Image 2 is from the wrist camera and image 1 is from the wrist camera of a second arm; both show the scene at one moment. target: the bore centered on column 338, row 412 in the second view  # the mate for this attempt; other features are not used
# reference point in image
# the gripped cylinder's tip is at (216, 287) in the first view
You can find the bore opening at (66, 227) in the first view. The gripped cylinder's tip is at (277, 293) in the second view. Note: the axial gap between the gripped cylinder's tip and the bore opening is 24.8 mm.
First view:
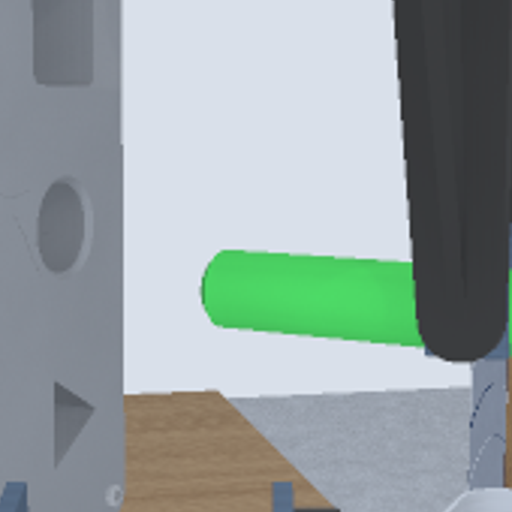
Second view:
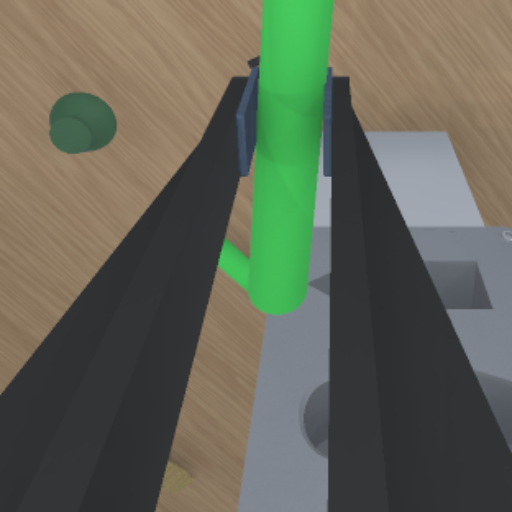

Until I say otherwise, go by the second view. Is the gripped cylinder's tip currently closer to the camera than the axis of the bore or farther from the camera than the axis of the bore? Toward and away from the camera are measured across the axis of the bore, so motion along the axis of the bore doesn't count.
farther

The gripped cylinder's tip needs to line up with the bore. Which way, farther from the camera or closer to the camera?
closer

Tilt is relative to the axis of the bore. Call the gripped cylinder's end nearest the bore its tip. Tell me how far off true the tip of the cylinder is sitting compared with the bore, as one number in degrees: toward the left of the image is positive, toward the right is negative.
5°

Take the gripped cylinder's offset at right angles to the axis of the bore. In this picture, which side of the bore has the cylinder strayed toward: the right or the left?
It has strayed toward the left.

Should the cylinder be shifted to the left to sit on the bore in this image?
No

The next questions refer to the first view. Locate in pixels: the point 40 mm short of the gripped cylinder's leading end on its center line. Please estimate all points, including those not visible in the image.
(399, 303)

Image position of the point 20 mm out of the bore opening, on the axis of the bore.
(156, 232)

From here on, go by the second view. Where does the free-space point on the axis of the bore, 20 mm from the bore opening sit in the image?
(338, 353)

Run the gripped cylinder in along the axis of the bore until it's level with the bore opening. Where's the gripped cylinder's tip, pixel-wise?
(280, 363)

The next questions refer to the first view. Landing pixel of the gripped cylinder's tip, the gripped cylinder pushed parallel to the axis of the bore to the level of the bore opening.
(109, 280)
